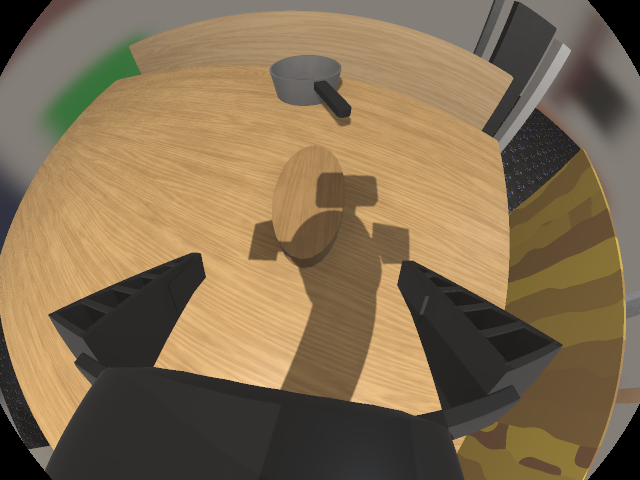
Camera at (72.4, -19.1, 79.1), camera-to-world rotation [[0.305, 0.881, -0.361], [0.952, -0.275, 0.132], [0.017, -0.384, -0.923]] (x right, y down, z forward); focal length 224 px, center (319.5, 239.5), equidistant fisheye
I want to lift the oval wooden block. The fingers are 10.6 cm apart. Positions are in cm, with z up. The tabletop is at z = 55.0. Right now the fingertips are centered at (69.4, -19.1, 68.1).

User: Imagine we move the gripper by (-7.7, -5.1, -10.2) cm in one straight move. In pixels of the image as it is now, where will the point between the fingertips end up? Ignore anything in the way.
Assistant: (239, 240)

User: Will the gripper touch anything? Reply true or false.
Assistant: true

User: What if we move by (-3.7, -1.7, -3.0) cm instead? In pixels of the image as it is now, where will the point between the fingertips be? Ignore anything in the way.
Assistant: (263, 238)

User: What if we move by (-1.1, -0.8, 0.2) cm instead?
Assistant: (277, 254)

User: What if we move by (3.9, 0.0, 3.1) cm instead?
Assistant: (324, 352)

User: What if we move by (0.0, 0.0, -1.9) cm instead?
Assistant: (300, 279)

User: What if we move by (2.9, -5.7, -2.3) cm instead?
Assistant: (225, 350)

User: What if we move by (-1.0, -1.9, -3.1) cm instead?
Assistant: (269, 277)

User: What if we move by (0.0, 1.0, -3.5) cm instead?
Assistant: (316, 280)

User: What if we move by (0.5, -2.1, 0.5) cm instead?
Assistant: (259, 290)
